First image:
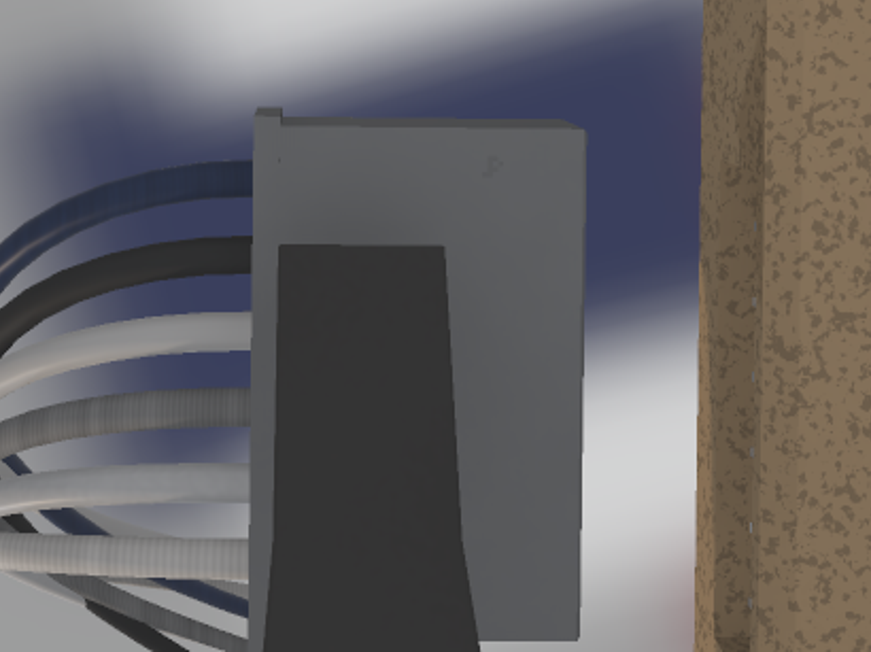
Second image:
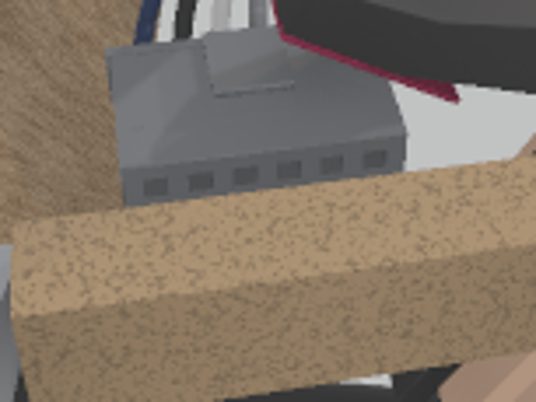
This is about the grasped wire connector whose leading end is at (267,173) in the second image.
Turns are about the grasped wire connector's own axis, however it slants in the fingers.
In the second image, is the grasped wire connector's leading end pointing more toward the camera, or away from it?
Toward
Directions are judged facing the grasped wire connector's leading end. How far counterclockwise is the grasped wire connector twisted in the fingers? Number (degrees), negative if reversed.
31.3
